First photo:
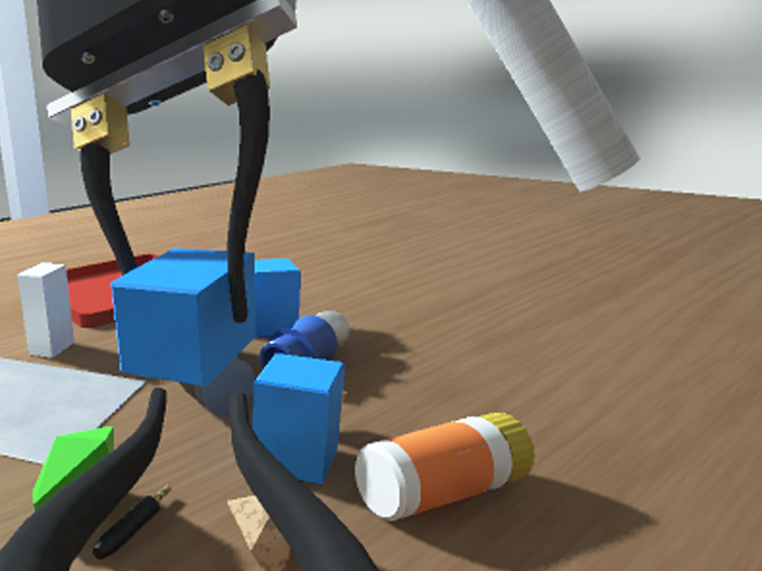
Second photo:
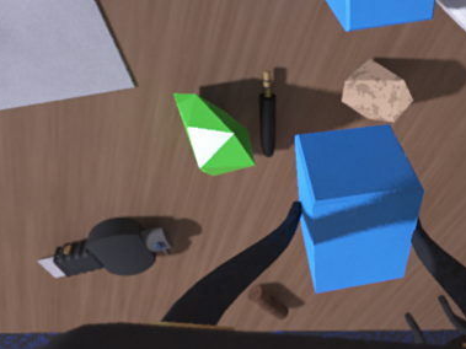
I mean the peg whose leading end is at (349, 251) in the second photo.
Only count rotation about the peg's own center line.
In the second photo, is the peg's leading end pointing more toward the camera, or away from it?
away

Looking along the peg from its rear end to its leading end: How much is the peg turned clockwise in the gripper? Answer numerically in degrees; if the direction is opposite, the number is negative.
-17
